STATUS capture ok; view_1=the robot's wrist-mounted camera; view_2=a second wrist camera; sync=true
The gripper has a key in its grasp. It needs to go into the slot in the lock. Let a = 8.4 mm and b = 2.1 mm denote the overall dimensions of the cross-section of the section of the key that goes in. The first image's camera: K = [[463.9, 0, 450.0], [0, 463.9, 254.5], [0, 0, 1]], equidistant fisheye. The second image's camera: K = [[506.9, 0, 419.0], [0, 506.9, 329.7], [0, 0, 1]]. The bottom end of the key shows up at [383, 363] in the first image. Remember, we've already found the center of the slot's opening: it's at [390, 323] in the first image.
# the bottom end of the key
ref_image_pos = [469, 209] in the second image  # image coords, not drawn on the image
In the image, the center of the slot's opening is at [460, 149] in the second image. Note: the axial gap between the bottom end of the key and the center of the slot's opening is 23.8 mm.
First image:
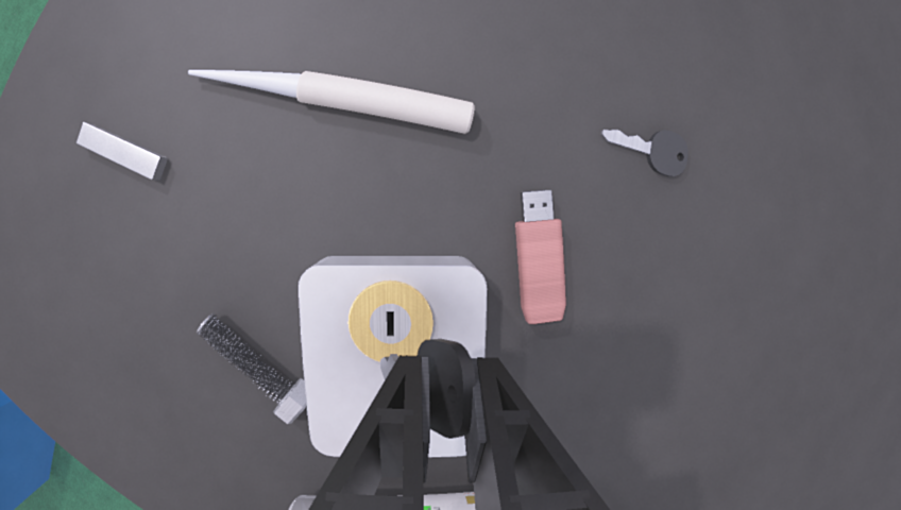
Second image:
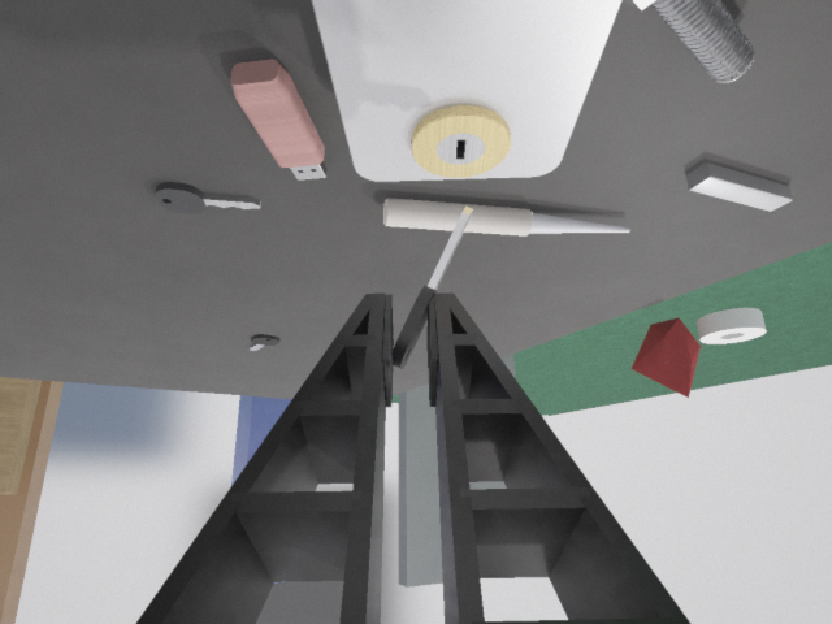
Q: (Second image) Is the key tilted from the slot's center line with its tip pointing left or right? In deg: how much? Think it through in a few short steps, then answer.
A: Tip at [469, 209]
30 mm back along its center line: [423, 308]
If it were straight, that would be at [474, 313]
The difference has a component of 51.7 px left
At about 3.85 px/mm, that's 51.7 / 3.85 = 13.4 mm
Its rear end leans asin(13.4 / 30) = 27° that way, so its tip points right
=> 27° right
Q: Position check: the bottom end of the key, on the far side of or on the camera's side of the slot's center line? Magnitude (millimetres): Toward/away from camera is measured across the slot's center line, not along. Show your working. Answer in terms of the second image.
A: The second image: tip at [469, 209], slot at [460, 149]
The first image: tip at [383, 363], slot at [390, 323]
Let g be the gap along the axis, d the offset away from the second image's camera, and s the offset to the right in the second image
s ≈ 1.6 mm
In the second image it looks 15.5 mm out along the axis: 0.8 g + 0.6 d = 15.5
In the first image it looks 12.2 mm out along the axis: 0.27 g - 0.93 d + 0.25 s = 12.2
Solving: g = 23.7 mm, d = -5.8 mm
=> 5.8 mm to the camera's side
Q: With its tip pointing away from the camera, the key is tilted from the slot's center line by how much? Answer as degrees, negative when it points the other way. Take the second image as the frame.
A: -8
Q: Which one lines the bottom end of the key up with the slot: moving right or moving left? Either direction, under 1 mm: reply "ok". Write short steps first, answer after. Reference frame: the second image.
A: Tip at [469, 209], slot at [460, 149]
Gap along the axis ≈ 23.8 mm
Pushed straight in, it lands at [465, 136]
Its miss has a component of 5.5 px right
Scale that way ≈ 3.45 px/mm
Offset = 5.5 / 3.45 = 1.6 mm
=> left
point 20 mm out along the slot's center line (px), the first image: [387, 341]
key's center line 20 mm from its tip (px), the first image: [412, 375]
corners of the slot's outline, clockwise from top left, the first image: [386, 311], [393, 311], [394, 336], [386, 336]
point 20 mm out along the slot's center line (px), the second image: [463, 208]
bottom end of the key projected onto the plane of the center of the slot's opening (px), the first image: [387, 340]
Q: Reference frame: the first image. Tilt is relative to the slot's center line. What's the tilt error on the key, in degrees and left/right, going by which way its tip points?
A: 24° left
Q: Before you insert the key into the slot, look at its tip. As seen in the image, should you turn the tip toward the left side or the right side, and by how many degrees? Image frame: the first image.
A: The right side, 24 degrees
